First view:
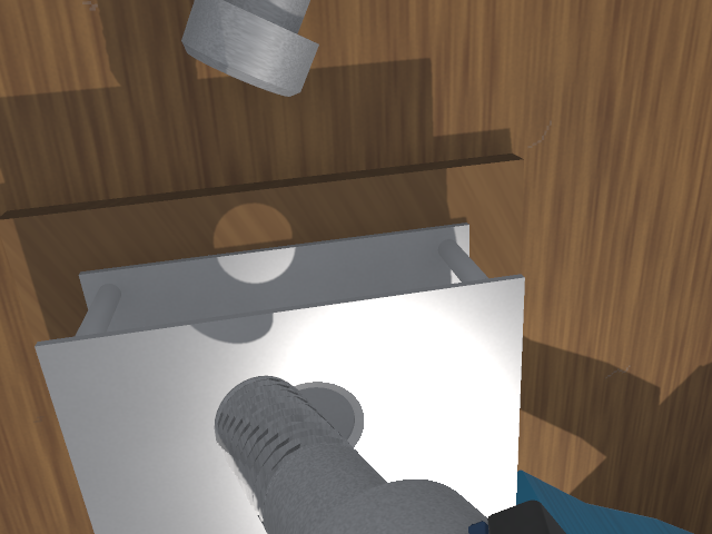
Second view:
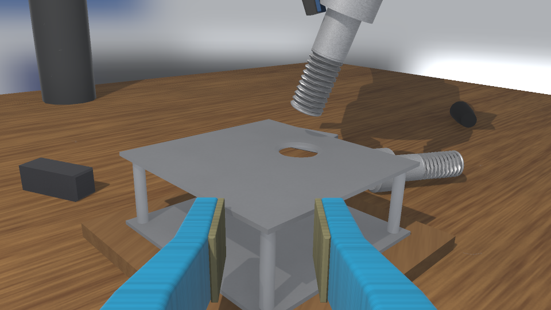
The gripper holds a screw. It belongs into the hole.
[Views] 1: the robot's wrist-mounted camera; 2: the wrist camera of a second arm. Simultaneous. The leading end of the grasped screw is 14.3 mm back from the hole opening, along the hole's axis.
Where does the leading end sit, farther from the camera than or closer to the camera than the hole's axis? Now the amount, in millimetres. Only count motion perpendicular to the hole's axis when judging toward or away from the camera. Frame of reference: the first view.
14.1 mm closer
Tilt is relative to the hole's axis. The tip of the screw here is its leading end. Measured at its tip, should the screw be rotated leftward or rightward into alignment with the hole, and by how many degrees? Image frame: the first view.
Rightward, 17°
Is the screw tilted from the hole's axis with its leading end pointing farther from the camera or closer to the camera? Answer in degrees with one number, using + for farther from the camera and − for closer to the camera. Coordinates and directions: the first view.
+10
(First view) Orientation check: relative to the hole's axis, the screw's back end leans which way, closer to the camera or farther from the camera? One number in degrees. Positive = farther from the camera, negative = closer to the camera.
-10
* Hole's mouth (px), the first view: (313,426)
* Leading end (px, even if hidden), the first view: (258,418)
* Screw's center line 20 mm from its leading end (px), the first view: (300,473)
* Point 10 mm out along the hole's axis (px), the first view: (318,459)
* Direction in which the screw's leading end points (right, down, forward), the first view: [-0.43, -0.18, 0.88]
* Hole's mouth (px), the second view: (298,149)
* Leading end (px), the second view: (305,109)
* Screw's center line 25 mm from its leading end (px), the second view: (326,58)
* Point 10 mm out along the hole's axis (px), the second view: (299,127)
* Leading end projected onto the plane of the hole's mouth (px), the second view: (304,138)
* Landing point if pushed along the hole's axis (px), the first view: (257,373)
